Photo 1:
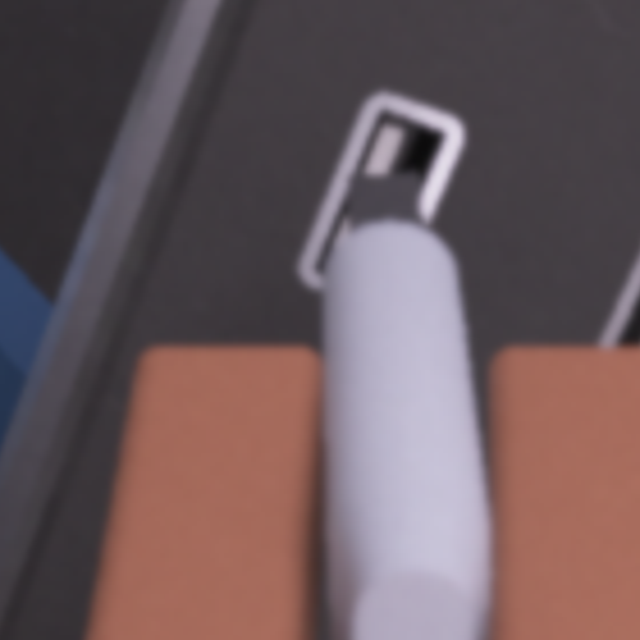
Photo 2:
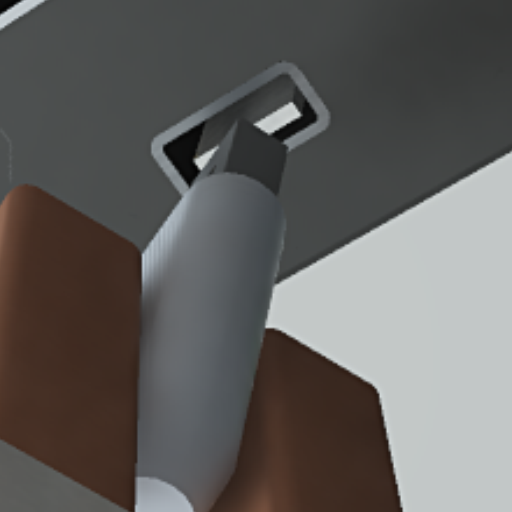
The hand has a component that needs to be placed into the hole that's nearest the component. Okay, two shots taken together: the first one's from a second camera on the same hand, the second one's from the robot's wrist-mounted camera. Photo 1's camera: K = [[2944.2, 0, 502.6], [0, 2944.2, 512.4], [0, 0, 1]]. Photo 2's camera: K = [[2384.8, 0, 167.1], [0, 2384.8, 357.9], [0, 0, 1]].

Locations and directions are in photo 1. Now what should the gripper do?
Roll the component 23 degrees clockwise, as seen from its tail end. Then guide it straight in.
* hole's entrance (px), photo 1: [380, 202]
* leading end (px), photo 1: [385, 263]
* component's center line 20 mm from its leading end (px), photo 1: [395, 397]
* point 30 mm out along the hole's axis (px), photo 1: [394, 394]
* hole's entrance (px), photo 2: [239, 133]
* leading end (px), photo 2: [222, 190]
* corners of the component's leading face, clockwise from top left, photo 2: [240, 114], [290, 146], [205, 263], [156, 232]
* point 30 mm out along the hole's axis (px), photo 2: [192, 302]
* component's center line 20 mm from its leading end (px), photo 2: [189, 309]
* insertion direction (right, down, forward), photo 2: [0.13, -0.47, 0.87]
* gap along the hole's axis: 10.9 mm
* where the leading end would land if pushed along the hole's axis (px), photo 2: [238, 134]
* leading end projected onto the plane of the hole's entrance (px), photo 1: [380, 200]
